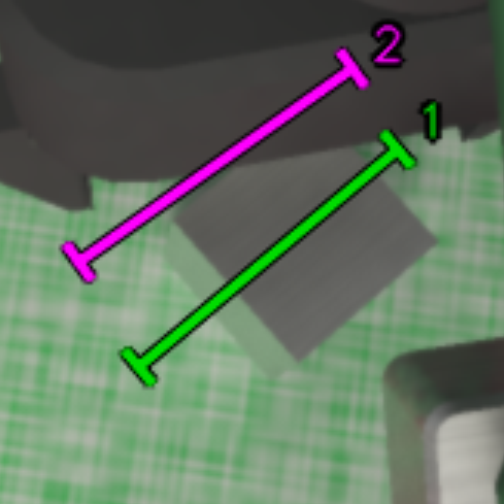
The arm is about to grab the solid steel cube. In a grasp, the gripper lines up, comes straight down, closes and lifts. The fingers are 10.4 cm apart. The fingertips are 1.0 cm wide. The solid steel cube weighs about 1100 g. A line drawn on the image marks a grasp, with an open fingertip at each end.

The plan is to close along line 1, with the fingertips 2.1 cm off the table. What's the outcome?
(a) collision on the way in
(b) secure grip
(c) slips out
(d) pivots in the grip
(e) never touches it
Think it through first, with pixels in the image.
Open fingertips: (138, 366) and (397, 149)
Way in: clear.
The fingers overlap it by 3.1 cm from their tips.
Width at the pads: 5.1 cm
Once gripped, the pads press on it head-on.
Weight: about 1100 g
Center of mass: (290, 250), 0.3 cm horizontally from the middle of where it's gripped
The pads can hold that.
Answer: b
